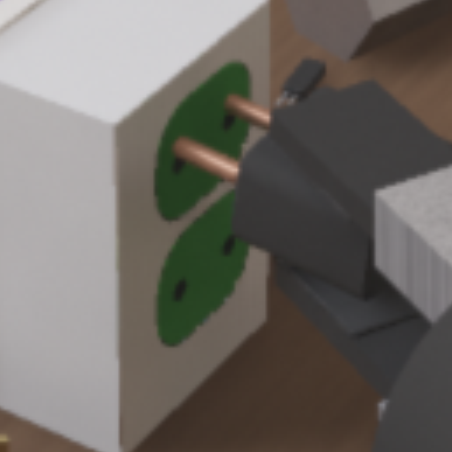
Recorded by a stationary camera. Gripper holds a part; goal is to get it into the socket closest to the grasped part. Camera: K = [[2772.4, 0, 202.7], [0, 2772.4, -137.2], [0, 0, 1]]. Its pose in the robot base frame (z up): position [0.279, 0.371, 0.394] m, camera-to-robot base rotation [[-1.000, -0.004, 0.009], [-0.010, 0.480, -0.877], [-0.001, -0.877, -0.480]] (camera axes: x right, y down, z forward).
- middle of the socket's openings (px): (204, 140)
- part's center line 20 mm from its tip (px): (284, 161)
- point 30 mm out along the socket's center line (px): (327, 186)
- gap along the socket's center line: 1.9 mm
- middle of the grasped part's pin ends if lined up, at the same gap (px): (212, 143)
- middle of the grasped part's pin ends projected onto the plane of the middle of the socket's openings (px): (195, 120)
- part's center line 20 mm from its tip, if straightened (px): (285, 153)
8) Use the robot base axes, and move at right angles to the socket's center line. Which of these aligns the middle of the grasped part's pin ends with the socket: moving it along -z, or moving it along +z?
-z
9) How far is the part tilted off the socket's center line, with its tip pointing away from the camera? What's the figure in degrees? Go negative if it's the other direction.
-3
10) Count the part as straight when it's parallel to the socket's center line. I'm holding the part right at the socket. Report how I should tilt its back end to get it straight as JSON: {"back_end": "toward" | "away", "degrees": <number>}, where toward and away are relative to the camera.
{"back_end": "toward", "degrees": 3}
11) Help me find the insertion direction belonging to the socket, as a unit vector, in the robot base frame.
[0.84, -0.54, 0.00]
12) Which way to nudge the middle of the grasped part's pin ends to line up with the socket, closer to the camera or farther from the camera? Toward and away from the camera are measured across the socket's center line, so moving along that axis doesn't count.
farther
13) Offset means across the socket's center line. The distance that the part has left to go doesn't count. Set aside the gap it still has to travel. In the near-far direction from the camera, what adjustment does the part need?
Move it farther from the camera.
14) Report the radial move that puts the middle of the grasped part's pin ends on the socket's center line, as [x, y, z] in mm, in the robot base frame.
[-1.9, -3.0, -7.1]
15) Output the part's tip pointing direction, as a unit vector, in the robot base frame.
[0.83, -0.54, 0.10]
